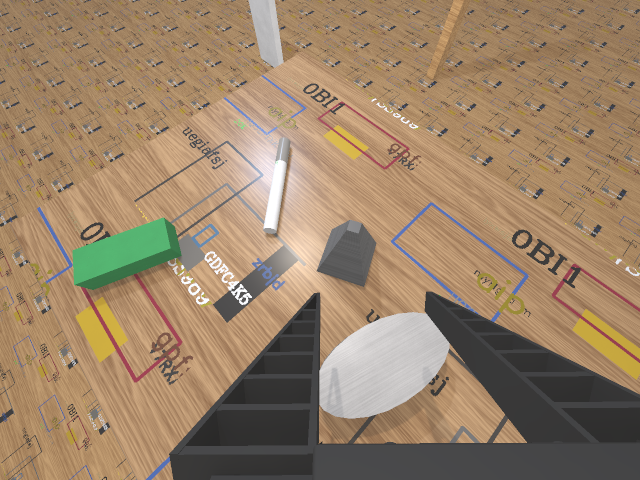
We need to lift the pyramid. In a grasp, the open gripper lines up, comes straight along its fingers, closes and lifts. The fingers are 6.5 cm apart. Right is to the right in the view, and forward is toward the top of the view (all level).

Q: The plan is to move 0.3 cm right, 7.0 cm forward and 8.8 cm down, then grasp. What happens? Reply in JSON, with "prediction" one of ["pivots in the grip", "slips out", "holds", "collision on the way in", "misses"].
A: {"prediction": "holds"}

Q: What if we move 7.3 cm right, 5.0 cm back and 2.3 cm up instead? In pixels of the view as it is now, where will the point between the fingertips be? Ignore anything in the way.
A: (551, 404)

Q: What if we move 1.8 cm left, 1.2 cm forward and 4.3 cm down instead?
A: (339, 296)

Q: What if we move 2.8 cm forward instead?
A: (369, 259)

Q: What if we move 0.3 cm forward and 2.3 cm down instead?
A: (366, 303)
